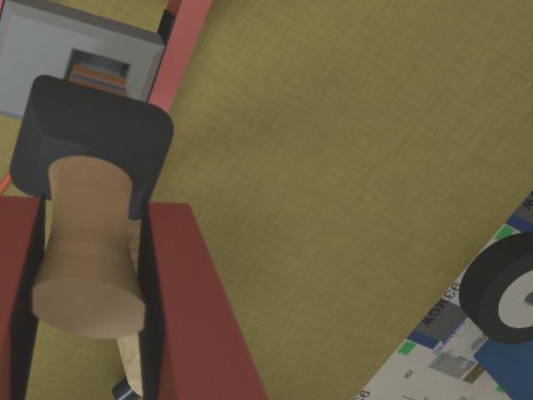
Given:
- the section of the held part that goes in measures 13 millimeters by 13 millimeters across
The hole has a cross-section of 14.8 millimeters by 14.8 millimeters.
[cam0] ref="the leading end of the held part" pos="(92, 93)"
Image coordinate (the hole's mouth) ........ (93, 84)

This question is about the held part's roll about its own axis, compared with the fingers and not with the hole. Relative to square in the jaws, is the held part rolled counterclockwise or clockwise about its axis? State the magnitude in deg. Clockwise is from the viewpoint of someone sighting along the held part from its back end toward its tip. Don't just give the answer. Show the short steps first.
Across its tip, its midline runs from (68, 87) to (115, 100)
Square in the fingers, that would run from (67, 92) to (116, 94)
So it's rolled about 14° clockwise
Final answer: 14° clockwise

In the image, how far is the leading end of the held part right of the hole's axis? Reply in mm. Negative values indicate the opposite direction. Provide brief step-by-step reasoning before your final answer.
Tip at (92, 93), hole at (93, 84)
Gap along the axis ≈ 1.8 mm
Pushed straight in, it lands at (92, 91)
Its miss has a component of 1.5 px left
Scale that way ≈ 3.94 px/mm
Offset = 1.5 / 3.94 = 0.4 mm
Final answer: -0.4

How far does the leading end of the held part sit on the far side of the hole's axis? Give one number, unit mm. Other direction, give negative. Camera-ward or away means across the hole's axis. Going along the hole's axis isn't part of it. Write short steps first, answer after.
Tip at (92, 93), hole at (93, 84)
Gap along the axis ≈ 1.8 mm
Pushed straight in, it lands at (92, 91)
Its miss has a component of 6.7 px away from the camera
Scale that way ≈ 3.7 px/mm
Offset = 6.7 / 3.7 = 1.8 mm
Final answer: +1.8

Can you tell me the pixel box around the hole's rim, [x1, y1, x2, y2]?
[57, 49, 130, 117]

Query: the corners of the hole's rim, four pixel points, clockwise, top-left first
(73, 49), (130, 65), (112, 117), (57, 102)

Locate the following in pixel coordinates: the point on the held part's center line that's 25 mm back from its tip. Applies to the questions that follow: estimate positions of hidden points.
(91, 134)

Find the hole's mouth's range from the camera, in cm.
14.1 cm
